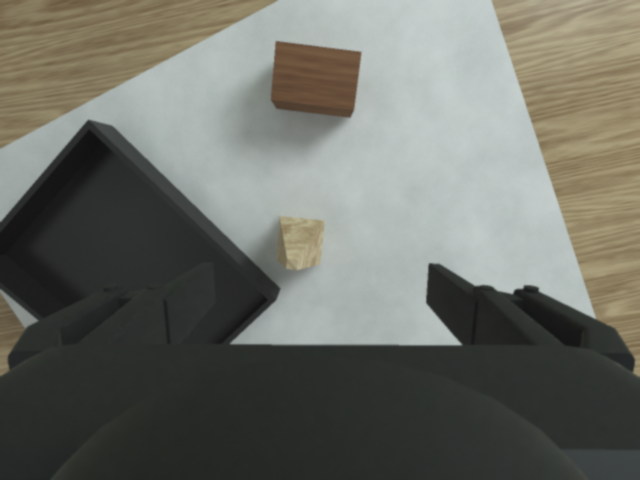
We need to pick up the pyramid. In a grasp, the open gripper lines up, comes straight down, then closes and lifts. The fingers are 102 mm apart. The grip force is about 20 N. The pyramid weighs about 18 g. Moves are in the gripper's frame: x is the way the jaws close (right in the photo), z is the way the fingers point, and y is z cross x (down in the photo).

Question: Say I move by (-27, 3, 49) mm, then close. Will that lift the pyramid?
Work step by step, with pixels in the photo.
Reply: Open fingertips: (198, 261) and (359, 262)
Their height above the table: 35 mm
Way in: clear.
The fingers overlap it by 31 mm from their tips.
Width at the pads: 18 mm
Once gripped, the pads press on it about 10° from head-on.
Weight: about 18 g
Center of mass: (298, 246), 4 mm horizontally from the middle of where it's gripped
The pads can hold that.
Answer: Yes.

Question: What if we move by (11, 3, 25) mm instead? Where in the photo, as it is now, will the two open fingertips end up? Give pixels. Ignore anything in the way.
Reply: (249, 273) and (432, 274)

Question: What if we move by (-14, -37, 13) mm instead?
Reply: (190, 203) and (395, 204)
